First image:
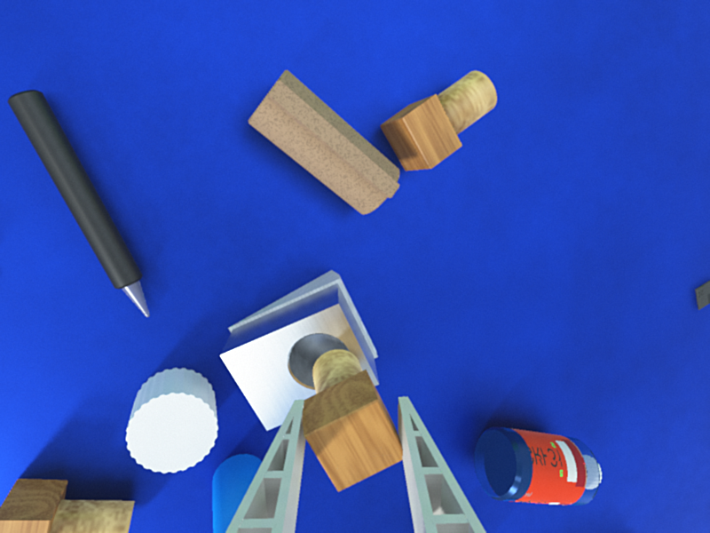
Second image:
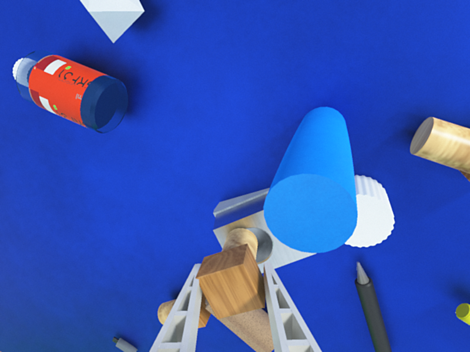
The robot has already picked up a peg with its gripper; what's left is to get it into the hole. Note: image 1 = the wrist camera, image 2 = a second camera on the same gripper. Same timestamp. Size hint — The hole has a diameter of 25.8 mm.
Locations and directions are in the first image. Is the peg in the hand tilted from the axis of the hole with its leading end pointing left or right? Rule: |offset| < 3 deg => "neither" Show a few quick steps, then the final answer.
Leading end at (336, 371)
30 mm back along its center line: (348, 413)
If it were straight, that would be at (338, 415)
The difference has a component of 10.3 px right
At about 2.77 px/mm, that's 10.3 / 2.77 = 3.7 mm
Its tail end leans asin(3.7 / 30) = 7° that way, so its leading end points left
Final answer: Left
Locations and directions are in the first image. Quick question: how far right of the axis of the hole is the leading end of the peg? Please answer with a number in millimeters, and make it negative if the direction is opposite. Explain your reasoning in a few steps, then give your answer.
Leading end at (336, 371), hole at (319, 362)
Gap along the axis ≈ 1.4 mm
Pushed straight in, it lands at (336, 369)
Its miss has a component of 17.5 px right
Scale that way ≈ 2.35 px/mm
Offset = 17.5 / 2.35 = 7.4 mm
Final answer: 7.4
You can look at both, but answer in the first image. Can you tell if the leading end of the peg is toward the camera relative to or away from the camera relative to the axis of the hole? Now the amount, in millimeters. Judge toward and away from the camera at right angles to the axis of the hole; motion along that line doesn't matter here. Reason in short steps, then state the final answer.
The first image: leading end at (336, 371), hole at (319, 362)
The second image: leading end at (241, 242), hole at (252, 246)
Let g be the gap along the axis, d the offset away from the first image's camera, and s the offset to the right in the first image
s ≈ 7.4 mm
In the first image it looks 3.4 mm out along the axis: 0.5 g + 0.87 d - 0.03 s = 3.4
In the second image it looks -2.9 mm out along the axis: 0.5 g - 0.86 d - 0.1 s = -2.9
Solving: g = 1.4 mm, d = 3.3 mm
Final answer: 3.3 mm away
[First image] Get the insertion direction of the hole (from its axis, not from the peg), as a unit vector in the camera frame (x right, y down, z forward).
[-0.04, -0.32, 0.95]
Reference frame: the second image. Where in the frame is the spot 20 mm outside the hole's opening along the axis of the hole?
(254, 264)
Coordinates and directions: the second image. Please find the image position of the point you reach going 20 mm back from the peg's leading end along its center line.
(237, 260)
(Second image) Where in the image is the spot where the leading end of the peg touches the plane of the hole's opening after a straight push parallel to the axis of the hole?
(241, 241)
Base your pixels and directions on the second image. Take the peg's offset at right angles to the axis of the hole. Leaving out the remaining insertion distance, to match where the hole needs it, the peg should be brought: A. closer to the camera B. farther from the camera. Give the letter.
B
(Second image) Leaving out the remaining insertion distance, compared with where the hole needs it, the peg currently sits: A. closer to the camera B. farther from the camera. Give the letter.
A
